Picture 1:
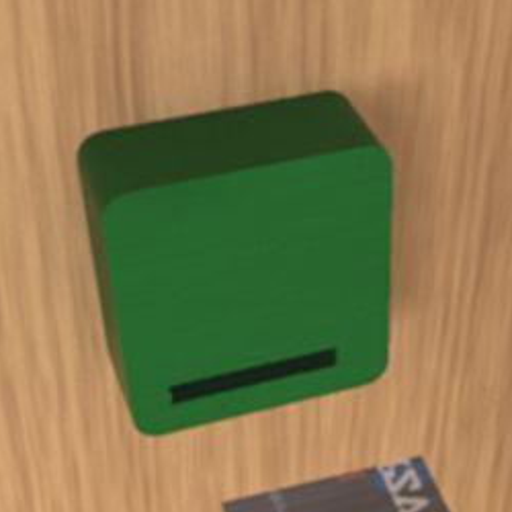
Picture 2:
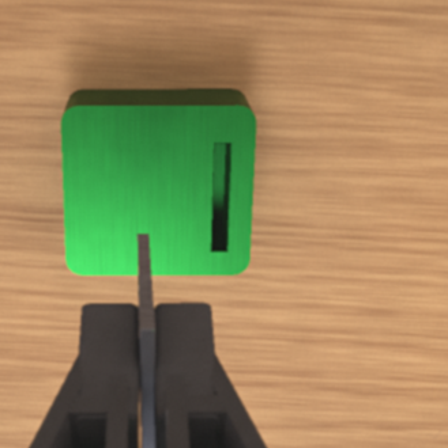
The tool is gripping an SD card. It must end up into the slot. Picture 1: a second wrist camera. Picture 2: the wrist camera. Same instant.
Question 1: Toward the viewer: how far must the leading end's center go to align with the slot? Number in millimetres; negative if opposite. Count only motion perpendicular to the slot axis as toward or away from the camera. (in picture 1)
-17
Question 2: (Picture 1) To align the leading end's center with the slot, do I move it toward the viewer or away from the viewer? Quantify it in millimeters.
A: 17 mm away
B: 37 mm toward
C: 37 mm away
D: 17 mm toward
A
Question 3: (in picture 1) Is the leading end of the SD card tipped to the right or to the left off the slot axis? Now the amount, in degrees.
Right, 2.6°
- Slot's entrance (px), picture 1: [255, 376]
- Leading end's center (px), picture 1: [322, 483]
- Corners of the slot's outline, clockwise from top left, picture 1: [169, 386], [337, 347], [337, 366], [172, 405]
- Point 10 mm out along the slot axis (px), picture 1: [276, 419]
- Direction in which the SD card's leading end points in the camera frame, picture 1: [-0.31, -0.64, 0.70]
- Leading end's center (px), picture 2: [143, 294]
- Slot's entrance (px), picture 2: [221, 198]
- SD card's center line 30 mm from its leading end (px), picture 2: [147, 392]
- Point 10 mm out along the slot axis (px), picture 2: [225, 214]
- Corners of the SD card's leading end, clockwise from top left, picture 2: [137, 233], [149, 233], [149, 351], [138, 351]
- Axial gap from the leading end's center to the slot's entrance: 40 mm
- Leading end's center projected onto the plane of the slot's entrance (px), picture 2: [143, 213]
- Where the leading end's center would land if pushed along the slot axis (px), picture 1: [225, 287]
